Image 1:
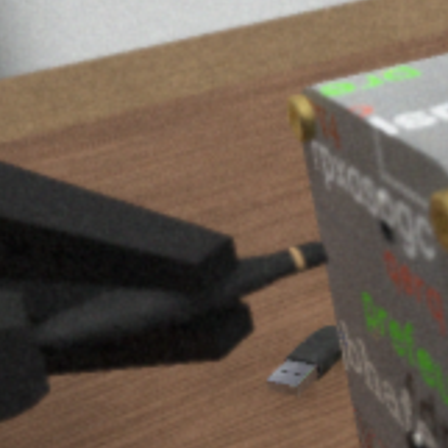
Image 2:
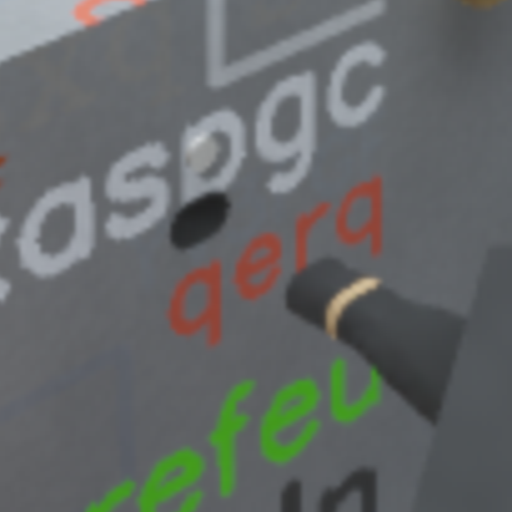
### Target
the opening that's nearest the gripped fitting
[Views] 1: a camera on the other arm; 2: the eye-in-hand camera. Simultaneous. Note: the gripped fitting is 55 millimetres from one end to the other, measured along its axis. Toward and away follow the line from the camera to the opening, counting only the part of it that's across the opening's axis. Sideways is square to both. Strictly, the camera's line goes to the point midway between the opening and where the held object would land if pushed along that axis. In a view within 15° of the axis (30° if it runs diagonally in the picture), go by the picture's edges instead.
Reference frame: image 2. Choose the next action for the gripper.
It's lined up and straight, so guide it straight in.
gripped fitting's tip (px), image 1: (322, 252)
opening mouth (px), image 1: (387, 232)
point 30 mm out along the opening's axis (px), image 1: (155, 303)
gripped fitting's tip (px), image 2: (311, 283)
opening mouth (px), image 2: (199, 219)
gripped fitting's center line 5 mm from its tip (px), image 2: (376, 321)
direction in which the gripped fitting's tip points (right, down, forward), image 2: [-0.78, -0.30, 0.55]
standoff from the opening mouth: 9 mm
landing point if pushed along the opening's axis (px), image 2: (199, 219)
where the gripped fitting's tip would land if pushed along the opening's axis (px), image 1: (387, 232)
